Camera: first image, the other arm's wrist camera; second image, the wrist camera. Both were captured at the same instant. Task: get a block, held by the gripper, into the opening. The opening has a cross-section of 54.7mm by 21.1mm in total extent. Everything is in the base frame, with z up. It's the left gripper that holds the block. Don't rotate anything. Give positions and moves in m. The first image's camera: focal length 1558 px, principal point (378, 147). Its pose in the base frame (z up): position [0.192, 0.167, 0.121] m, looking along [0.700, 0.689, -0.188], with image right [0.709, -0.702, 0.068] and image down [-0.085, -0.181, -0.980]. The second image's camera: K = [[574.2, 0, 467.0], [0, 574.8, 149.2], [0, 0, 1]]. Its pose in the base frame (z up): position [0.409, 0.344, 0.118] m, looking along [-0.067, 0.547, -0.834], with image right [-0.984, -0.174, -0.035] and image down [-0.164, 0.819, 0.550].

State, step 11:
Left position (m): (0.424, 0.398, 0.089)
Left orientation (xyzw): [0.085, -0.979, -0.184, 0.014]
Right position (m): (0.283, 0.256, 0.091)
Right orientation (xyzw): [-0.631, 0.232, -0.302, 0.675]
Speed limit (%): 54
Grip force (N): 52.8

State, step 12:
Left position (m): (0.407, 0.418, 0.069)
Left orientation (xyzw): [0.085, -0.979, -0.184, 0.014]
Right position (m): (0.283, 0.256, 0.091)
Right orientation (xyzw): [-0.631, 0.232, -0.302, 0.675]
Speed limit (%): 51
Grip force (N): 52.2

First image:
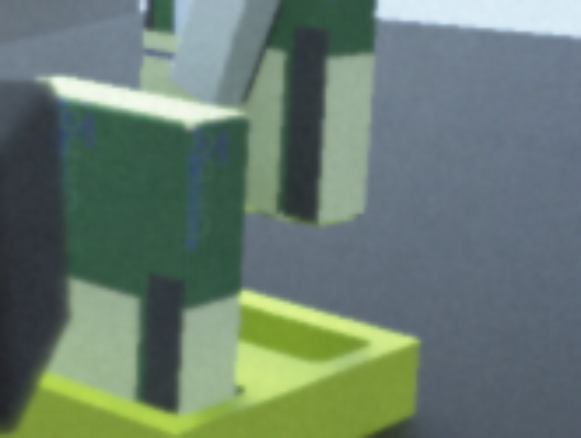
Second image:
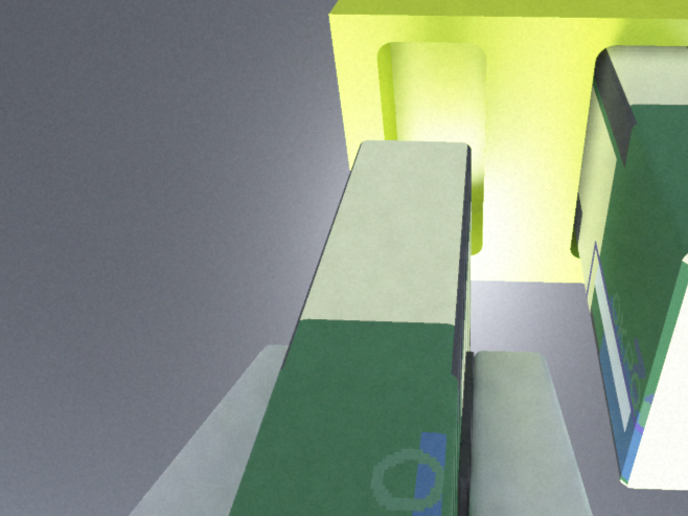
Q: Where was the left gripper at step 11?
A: (0.424, 0.398, 0.089)
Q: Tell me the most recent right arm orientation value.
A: [-0.631, 0.232, -0.302, 0.675]
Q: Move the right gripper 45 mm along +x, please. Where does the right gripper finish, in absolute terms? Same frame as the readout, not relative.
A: (0.328, 0.256, 0.091)
